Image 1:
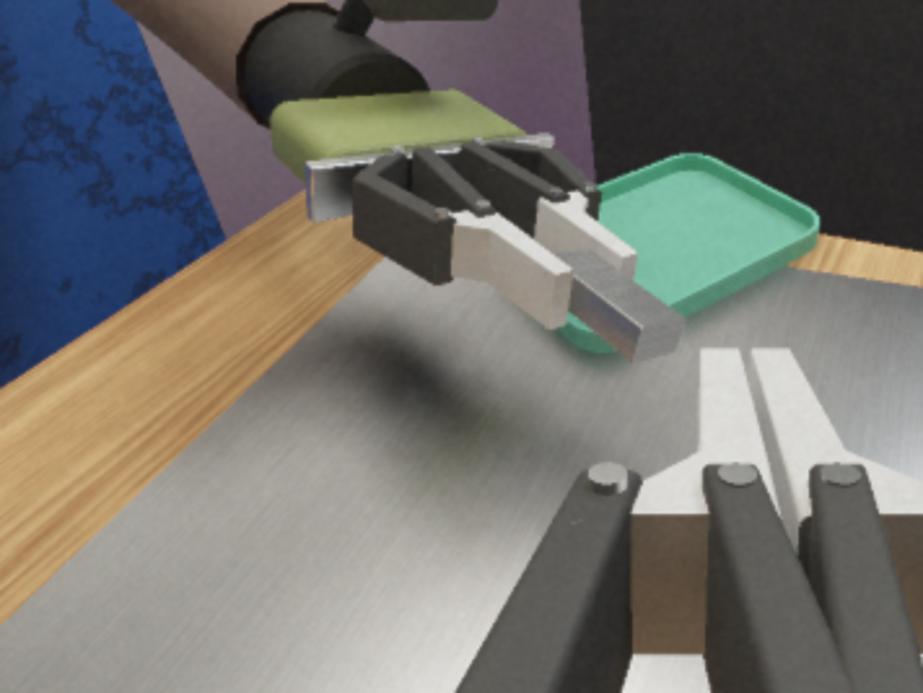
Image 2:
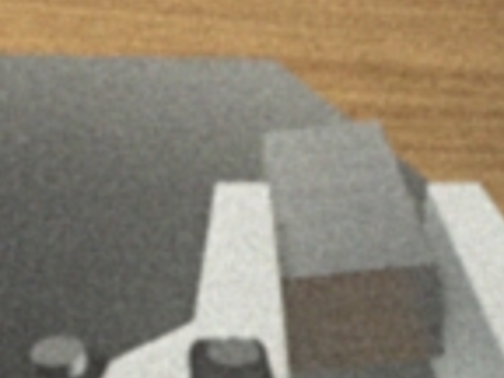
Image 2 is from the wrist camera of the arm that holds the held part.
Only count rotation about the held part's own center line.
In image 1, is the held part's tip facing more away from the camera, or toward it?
toward

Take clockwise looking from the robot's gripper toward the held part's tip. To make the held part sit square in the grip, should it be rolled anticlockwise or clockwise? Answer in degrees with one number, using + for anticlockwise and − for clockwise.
-6

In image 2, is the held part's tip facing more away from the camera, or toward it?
away
